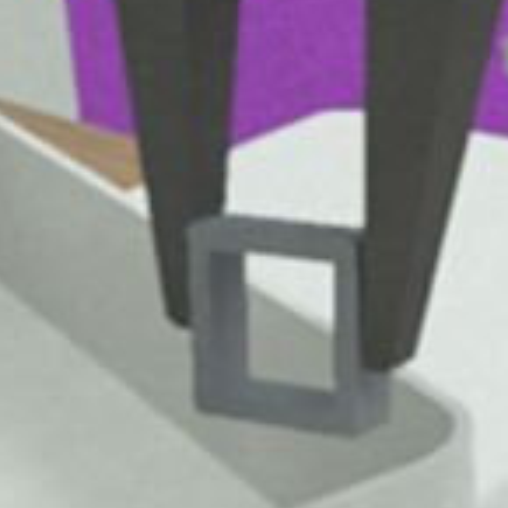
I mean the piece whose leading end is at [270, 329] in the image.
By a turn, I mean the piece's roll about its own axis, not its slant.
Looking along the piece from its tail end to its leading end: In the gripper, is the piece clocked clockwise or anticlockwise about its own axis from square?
clockwise

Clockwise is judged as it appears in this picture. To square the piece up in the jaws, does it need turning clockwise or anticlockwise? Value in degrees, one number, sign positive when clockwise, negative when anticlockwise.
+3

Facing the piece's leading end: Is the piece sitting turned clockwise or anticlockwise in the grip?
anticlockwise

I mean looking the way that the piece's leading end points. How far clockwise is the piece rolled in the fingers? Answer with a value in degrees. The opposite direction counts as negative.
+3
